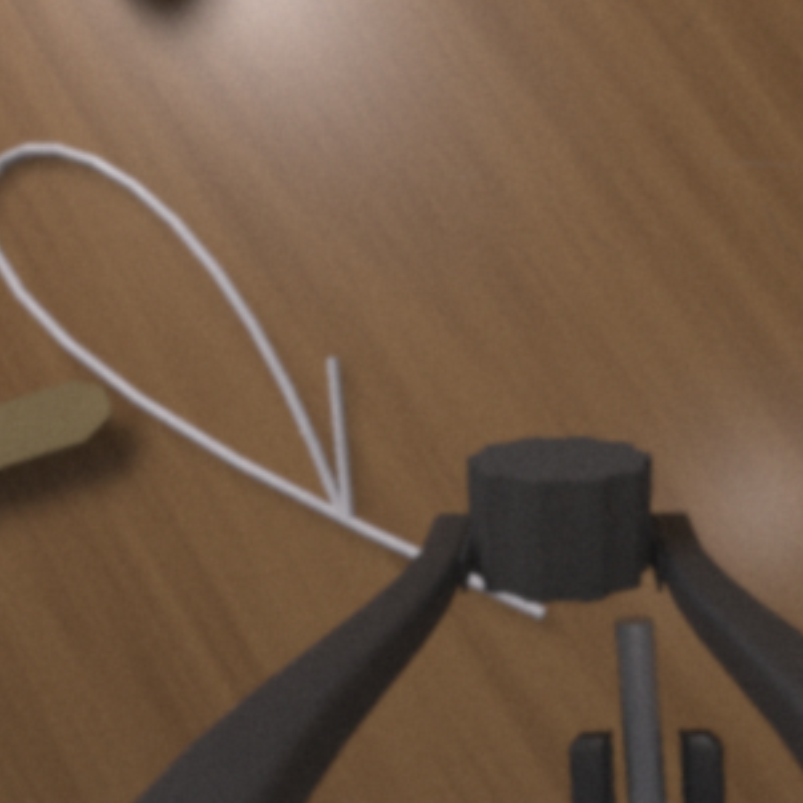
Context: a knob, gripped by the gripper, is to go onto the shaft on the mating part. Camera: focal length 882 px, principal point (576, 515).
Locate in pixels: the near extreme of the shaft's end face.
(635, 624)

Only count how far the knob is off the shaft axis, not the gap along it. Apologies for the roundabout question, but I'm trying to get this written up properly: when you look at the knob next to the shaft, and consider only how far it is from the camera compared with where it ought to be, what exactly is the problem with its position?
It's too close to the camera

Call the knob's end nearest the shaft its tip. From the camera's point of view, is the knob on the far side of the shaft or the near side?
The near side

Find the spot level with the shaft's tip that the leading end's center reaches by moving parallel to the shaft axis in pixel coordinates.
(566, 634)

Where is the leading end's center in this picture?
(560, 568)

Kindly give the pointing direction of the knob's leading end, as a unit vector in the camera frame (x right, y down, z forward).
[0.00, 0.95, 0.31]

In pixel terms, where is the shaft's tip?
(633, 620)

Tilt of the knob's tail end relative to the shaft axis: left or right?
right

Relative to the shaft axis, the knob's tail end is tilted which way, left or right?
right

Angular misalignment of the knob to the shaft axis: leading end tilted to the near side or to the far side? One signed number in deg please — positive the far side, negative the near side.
12.5

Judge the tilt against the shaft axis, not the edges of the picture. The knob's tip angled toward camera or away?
away

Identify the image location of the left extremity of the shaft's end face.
(613, 621)

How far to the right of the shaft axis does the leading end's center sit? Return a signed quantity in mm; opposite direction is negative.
-11.2

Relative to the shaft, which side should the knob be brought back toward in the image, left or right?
Right
